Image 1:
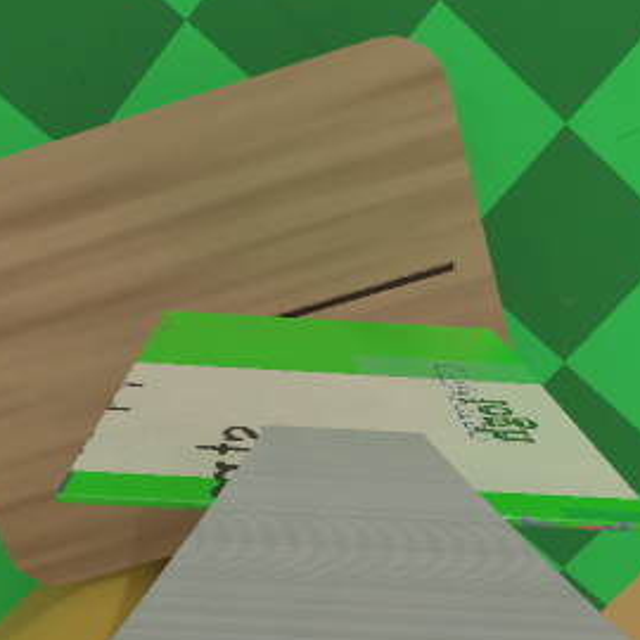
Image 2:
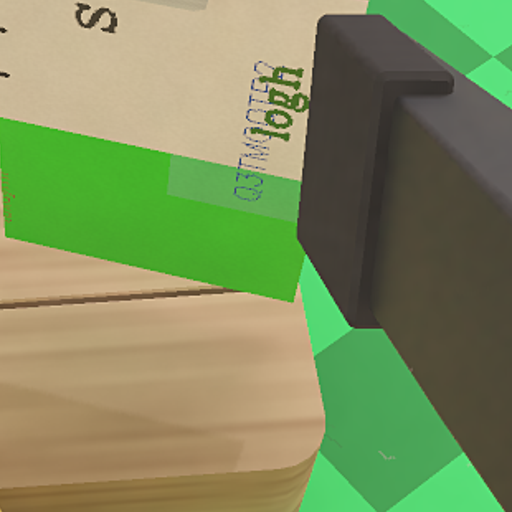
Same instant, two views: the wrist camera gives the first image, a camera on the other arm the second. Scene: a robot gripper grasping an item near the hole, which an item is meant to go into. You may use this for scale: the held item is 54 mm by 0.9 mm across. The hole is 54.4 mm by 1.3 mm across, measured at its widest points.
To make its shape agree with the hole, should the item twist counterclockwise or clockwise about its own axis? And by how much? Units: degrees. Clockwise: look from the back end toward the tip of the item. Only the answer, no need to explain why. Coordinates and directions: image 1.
counterclockwise, 20°
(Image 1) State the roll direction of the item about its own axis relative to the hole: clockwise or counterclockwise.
clockwise
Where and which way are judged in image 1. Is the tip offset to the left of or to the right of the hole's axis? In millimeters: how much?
right, 4.3 mm
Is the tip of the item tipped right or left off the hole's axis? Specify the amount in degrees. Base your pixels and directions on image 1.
0°
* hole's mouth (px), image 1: (303, 312)
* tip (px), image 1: (330, 322)
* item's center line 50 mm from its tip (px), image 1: (343, 404)
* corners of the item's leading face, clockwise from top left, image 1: (175, 310), (483, 328), (482, 333), (175, 316)
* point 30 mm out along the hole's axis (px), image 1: (304, 350)
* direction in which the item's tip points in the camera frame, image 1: [-0.02, -0.34, 0.94]
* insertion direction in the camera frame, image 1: [-0.02, -0.34, 0.94]
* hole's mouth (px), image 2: (121, 296)
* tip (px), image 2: (146, 268)
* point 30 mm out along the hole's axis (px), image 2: (126, 207)
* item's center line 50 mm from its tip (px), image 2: (160, 96)
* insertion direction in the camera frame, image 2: [0.05, 0.54, 0.84]
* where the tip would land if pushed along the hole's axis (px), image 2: (144, 298)
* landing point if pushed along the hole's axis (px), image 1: (328, 309)
